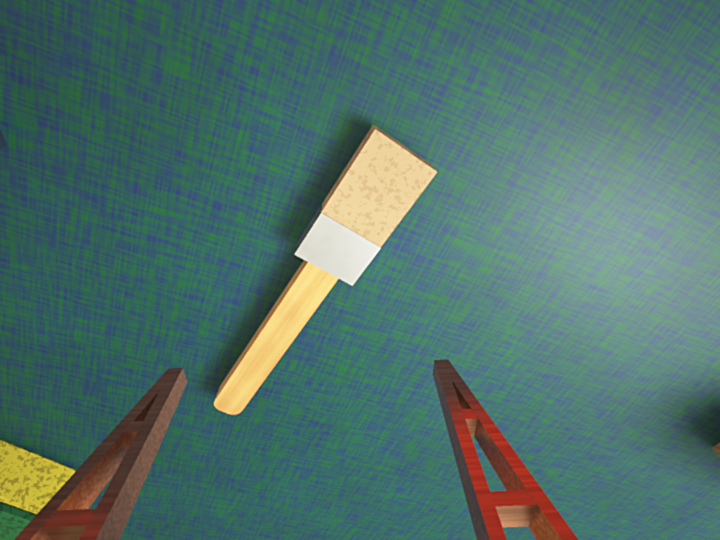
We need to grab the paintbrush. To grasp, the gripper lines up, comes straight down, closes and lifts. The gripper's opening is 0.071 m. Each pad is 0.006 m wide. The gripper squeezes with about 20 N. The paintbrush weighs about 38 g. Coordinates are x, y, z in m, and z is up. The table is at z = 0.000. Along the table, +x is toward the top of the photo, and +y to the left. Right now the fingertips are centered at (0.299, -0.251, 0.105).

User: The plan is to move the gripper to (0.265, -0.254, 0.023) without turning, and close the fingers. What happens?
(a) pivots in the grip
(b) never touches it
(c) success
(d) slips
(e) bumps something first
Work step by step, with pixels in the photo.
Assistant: Open fingertips: (259, 308) and (400, 304)
Their height above the table: 0.023 m
Way in: clear.
Between the pads: nothing. They close 0.011 m short of it.
Answer: b

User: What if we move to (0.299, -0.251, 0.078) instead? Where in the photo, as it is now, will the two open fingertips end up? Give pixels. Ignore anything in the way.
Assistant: (211, 317) and (417, 312)

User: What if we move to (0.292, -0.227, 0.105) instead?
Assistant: (106, 394) and (351, 386)

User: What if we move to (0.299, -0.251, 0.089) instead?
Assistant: (201, 339) and (423, 332)

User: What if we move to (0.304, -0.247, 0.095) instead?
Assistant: (180, 340) and (417, 333)

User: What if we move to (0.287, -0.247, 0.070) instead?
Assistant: (213, 330) and (403, 325)

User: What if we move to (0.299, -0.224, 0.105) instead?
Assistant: (88, 378) and (341, 370)
